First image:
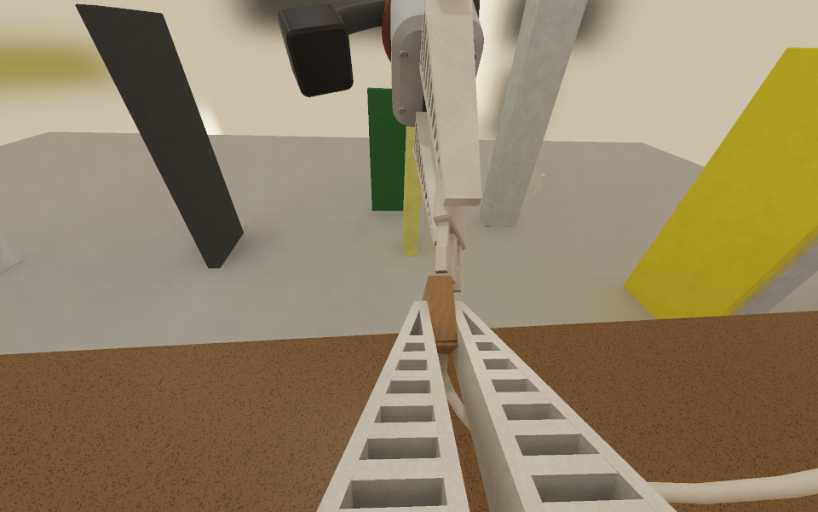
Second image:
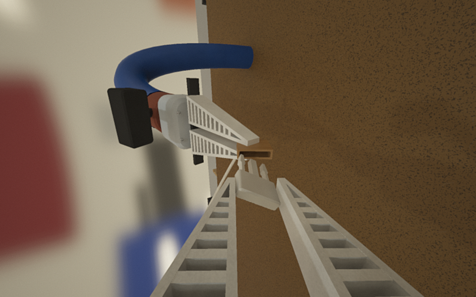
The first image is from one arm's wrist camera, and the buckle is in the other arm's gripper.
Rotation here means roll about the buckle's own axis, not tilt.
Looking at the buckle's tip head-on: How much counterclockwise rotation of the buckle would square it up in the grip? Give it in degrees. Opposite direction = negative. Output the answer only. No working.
-26
